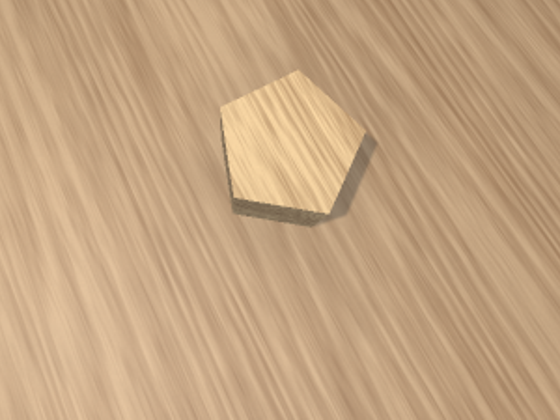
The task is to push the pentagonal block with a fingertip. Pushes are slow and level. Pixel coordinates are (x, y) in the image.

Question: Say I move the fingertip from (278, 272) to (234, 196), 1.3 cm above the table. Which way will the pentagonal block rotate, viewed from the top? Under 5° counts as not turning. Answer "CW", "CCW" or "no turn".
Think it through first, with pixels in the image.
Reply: In the image, it goes mostly up.
The center of mass is at (283, 155).
The push's line passes left of the center of mass.
Pushing up, left of the center of mass, turns it clockwise.
Answer: CW
